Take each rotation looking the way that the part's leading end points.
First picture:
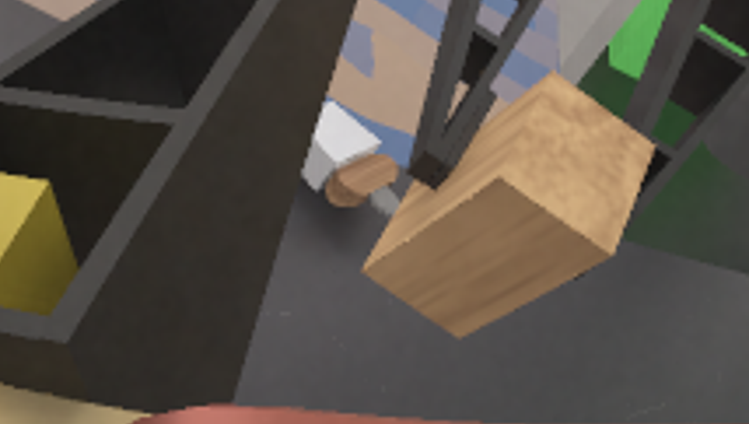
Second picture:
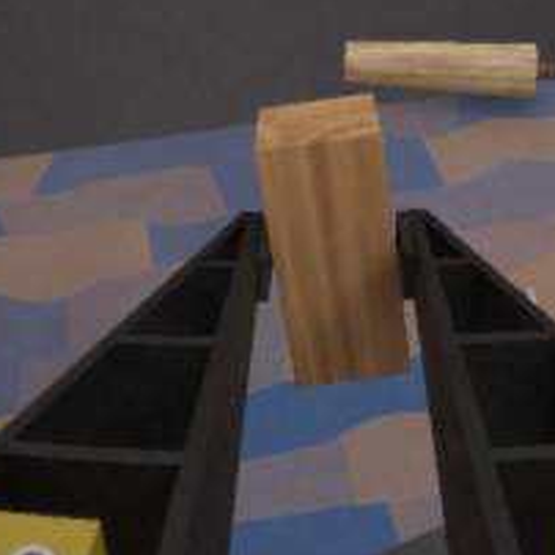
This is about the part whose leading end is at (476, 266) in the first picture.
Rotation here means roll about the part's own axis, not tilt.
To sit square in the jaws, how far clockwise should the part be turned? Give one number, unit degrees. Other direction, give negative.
7
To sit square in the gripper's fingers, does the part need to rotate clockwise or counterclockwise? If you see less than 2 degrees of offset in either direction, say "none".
clockwise
